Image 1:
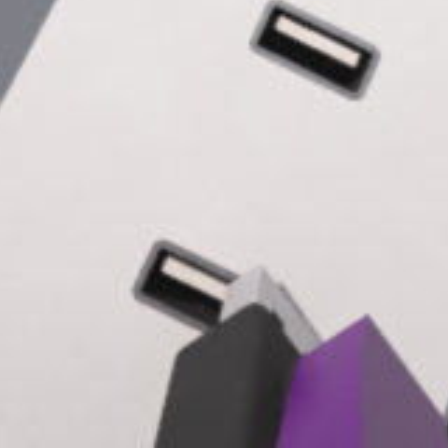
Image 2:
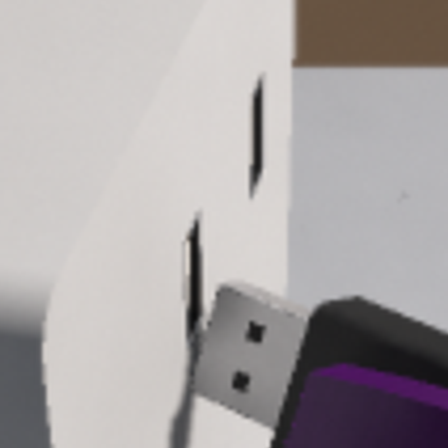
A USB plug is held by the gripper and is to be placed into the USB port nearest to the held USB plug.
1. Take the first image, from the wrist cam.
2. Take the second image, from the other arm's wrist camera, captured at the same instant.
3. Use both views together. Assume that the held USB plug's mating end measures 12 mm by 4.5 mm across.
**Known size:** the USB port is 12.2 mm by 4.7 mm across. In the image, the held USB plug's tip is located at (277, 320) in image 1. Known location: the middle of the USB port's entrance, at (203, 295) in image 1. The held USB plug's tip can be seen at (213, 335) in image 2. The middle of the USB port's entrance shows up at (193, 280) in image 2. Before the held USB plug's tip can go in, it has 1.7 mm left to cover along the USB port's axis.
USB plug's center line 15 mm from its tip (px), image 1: (268, 422)
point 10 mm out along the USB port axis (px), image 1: (207, 319)
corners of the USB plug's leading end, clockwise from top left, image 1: (225, 285), (261, 261), (330, 355), (294, 379)
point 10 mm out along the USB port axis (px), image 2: (290, 295)
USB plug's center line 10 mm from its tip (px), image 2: (294, 370)
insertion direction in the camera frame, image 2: [-0.96, -0.17, 0.23]
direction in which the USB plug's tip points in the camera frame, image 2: [-0.80, -0.41, 0.45]
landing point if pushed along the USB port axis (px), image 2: (197, 332)
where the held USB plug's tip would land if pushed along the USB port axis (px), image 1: (276, 316)
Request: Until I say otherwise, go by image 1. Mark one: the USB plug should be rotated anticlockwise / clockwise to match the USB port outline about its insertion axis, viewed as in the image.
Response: anticlockwise
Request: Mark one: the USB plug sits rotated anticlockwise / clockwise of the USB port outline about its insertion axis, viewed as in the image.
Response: clockwise
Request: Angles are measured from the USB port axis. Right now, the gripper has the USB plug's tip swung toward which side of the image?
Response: Right
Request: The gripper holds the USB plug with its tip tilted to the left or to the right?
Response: The tip is tilted to the right.
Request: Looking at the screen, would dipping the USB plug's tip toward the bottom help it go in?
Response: Yes
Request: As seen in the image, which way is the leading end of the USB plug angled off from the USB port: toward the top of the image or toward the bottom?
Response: top
